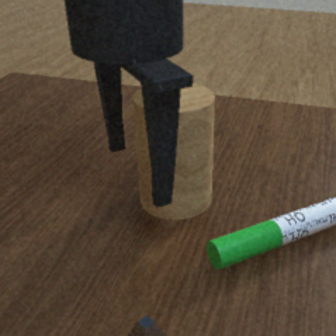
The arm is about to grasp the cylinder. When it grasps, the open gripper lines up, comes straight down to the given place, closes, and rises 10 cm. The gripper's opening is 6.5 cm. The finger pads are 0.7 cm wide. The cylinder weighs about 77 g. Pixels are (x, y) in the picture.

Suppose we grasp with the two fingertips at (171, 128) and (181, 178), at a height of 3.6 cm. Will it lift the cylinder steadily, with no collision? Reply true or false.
true
